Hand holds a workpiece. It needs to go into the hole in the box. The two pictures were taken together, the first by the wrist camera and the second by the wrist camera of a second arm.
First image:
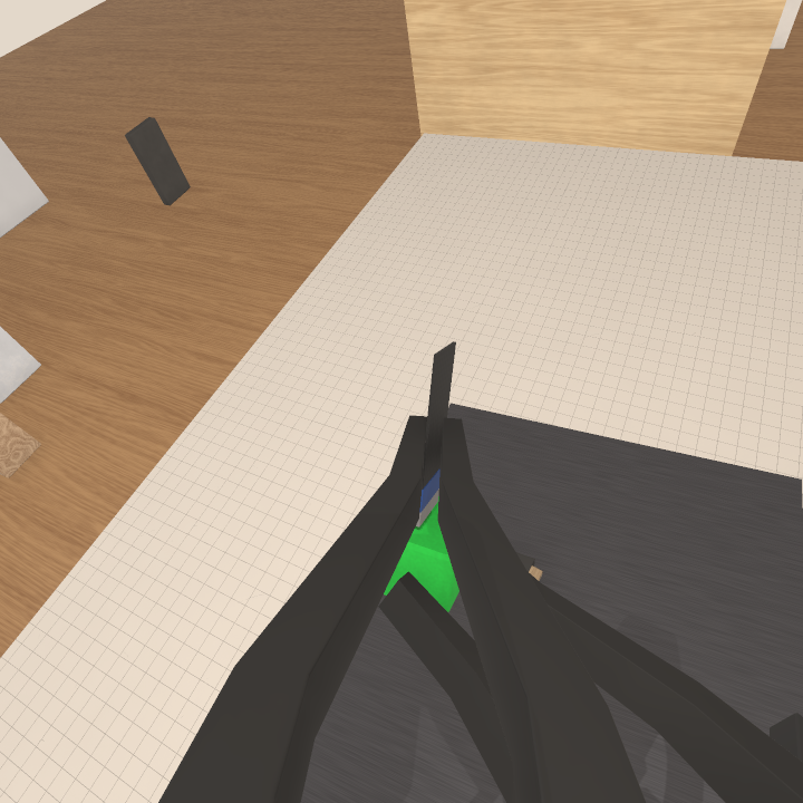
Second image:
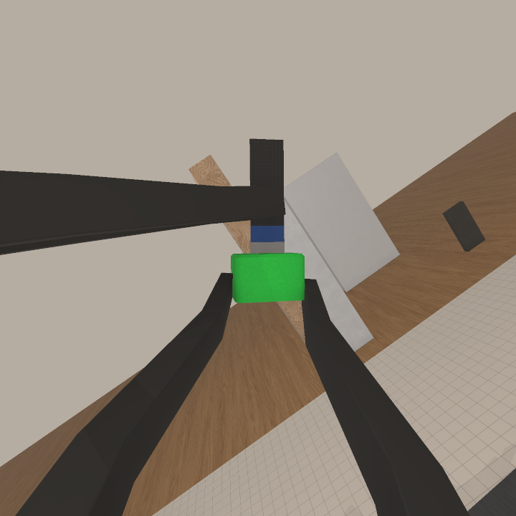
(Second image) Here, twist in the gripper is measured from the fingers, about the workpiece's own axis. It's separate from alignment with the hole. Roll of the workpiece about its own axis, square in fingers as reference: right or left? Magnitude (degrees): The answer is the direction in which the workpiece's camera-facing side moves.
left, 19 deg
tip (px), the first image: (426, 513)
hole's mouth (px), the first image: (426, 514)
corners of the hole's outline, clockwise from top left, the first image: (432, 499), (439, 501), (420, 529), (412, 527)
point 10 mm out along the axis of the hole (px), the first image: (430, 477)
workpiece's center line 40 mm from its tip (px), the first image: (444, 353)
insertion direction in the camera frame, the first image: [-0.07, 0.92, 0.38]
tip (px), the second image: (267, 252)
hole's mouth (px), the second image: (267, 253)
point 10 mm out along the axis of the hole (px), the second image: (266, 226)
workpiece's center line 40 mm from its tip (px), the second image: (266, 143)
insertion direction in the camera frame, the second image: [0.02, 1.00, 0.04]
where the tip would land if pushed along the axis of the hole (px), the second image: (267, 253)
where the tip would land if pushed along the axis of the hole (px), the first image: (426, 513)
